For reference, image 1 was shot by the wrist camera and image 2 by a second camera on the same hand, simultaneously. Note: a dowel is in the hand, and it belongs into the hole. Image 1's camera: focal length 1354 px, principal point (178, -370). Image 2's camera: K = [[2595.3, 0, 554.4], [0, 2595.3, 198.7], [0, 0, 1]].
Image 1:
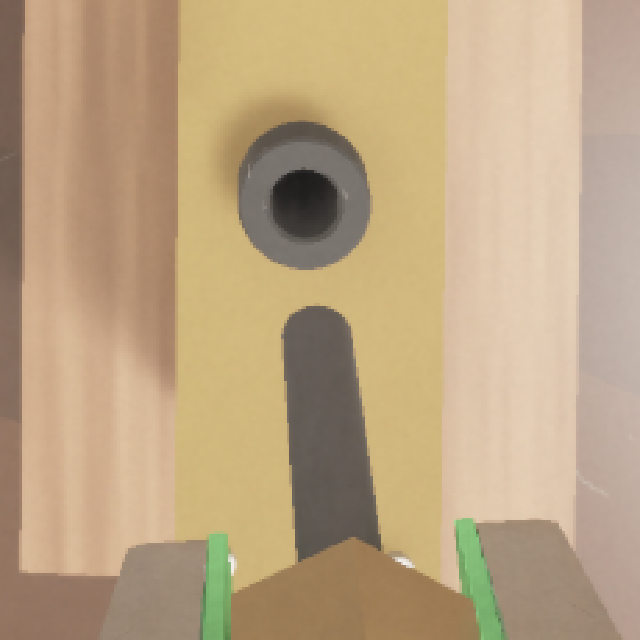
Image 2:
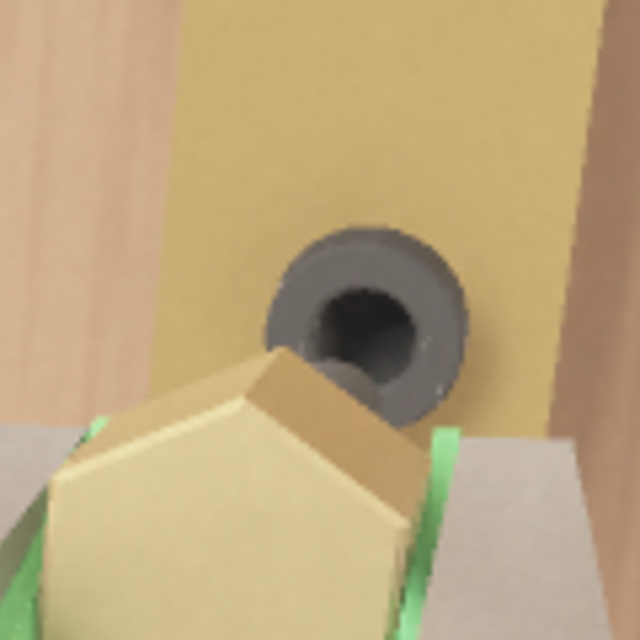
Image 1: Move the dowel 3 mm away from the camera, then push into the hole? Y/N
No. That move goes the wrong way. Tilt the dowel's back end 8.8 deg towards the camera, pivoting on its tip. Move the dowel 3 mm towards the camera. Then slide it straight in.
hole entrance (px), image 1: (304, 205)
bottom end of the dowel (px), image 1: (316, 337)
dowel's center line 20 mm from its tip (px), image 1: (333, 492)
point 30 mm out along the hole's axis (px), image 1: (316, 340)
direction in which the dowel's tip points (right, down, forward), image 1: [0.03, -0.17, 0.98]
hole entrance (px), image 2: (364, 341)
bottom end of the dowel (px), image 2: (332, 411)
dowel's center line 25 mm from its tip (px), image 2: (286, 486)
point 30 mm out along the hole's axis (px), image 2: (323, 475)
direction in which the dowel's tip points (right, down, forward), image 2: [0.03, -0.10, 0.99]
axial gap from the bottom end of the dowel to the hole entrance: 24 mm
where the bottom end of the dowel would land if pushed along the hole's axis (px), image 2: (364, 308)
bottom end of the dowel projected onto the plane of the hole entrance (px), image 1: (306, 227)
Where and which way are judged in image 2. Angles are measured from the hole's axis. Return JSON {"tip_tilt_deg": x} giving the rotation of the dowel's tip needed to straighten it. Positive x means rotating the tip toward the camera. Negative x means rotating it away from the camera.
{"tip_tilt_deg": 8.4}
